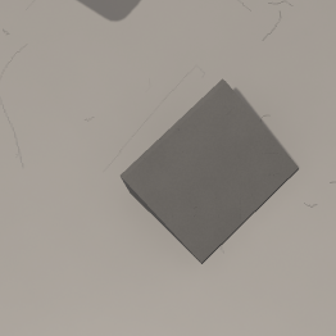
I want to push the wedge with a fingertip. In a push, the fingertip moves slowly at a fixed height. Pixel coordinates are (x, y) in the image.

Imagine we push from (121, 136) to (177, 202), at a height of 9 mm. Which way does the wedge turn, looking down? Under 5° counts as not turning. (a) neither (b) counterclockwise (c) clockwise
b
